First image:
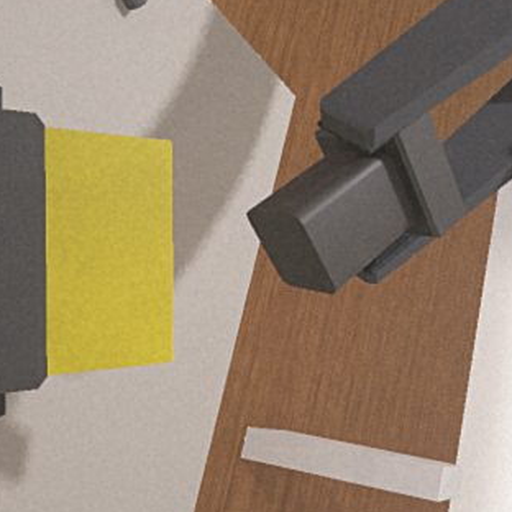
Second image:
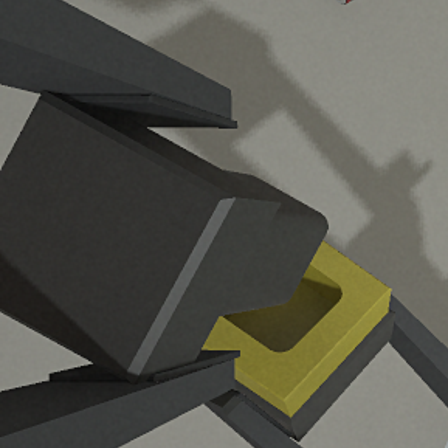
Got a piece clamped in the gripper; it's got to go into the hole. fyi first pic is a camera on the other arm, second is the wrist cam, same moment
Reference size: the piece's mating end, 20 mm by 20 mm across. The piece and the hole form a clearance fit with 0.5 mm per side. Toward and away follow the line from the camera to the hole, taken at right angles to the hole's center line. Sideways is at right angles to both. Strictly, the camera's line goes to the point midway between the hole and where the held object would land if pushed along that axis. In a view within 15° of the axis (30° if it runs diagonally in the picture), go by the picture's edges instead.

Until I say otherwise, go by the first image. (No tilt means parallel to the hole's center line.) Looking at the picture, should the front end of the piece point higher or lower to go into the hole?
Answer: higher
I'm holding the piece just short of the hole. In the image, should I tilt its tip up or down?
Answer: Up
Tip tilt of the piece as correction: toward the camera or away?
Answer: As correction, the tip should be tilted 3° away from the camera.
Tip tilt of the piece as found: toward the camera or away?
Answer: As found, the tip is tilted 3° toward the camera.
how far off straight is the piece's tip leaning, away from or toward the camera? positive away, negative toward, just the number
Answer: -3°
